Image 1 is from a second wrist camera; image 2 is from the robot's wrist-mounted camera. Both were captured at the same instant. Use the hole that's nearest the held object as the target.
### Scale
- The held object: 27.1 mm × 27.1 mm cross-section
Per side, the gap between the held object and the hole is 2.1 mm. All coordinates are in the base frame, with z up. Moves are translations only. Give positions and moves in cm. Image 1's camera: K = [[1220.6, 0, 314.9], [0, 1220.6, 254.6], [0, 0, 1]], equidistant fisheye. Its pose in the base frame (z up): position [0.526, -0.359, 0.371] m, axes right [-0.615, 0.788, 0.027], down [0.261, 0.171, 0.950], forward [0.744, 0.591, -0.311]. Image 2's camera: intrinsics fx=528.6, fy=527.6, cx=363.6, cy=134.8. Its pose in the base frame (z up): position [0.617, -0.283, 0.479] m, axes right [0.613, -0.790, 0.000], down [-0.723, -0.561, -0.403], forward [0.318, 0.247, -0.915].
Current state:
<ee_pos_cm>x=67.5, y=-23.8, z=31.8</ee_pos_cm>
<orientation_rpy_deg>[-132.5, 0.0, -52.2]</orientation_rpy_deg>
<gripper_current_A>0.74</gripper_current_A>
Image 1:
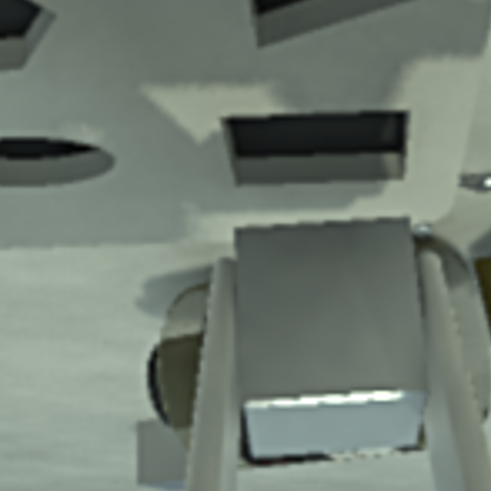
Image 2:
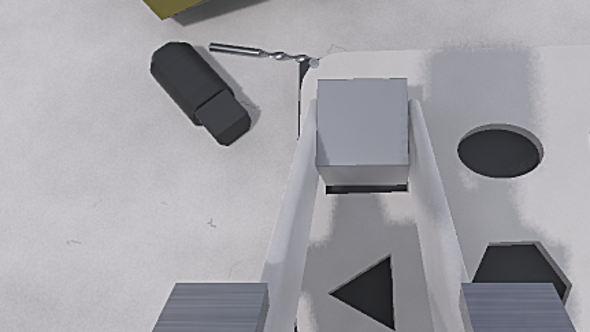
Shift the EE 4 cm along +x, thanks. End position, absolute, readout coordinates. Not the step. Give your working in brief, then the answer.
Now at x=67.5, y=-23.8, z=31.8
Move by x=4.0, y=0.0, z=0.0
x: 67.5 + 4.0 = 71.5
y: -23.8 + 0.0 = -23.8
z: 31.8 + 0.0 = 31.8
So: x=71.5, y=-23.8, z=31.8

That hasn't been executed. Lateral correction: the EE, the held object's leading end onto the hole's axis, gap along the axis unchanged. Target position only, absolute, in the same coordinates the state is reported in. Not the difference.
x=68.0, y=-23.5, z=31.8
